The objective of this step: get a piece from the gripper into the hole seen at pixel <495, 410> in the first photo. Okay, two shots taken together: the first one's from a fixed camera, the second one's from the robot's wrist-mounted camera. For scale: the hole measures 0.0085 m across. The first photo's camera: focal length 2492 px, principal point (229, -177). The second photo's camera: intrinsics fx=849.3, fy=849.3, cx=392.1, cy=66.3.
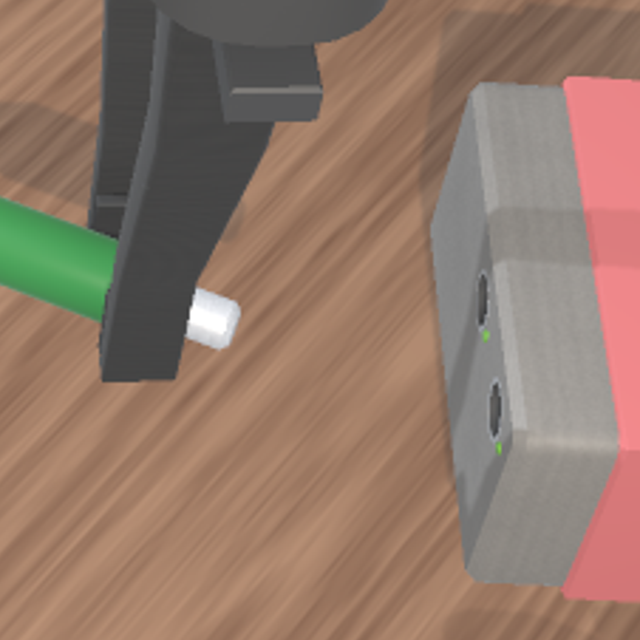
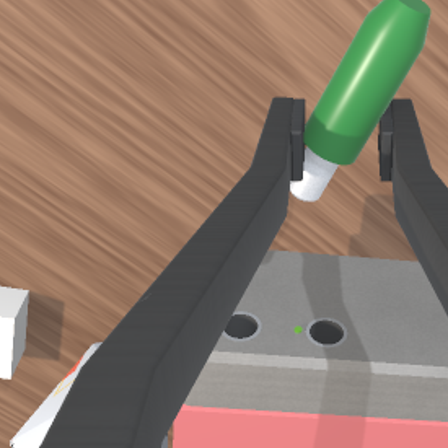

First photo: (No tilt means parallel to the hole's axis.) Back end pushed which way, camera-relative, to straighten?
Toward the camera.
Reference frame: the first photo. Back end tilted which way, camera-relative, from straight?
Away from the camera.
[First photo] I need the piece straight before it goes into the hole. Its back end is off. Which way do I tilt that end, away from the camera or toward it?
Toward the camera.
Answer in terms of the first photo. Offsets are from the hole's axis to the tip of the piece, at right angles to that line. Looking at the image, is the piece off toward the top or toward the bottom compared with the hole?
It's off toward the top of the image.
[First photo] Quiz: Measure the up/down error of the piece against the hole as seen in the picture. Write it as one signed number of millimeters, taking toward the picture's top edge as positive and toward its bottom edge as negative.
+10 mm
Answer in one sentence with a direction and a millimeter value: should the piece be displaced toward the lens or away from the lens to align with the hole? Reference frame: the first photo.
It should be displaced 5 mm toward the lens.
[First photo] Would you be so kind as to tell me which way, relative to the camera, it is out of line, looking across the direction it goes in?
Away from the camera
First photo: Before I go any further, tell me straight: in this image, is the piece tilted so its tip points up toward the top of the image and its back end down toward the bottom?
No
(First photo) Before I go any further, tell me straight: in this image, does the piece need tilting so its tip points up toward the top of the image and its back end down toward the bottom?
Yes
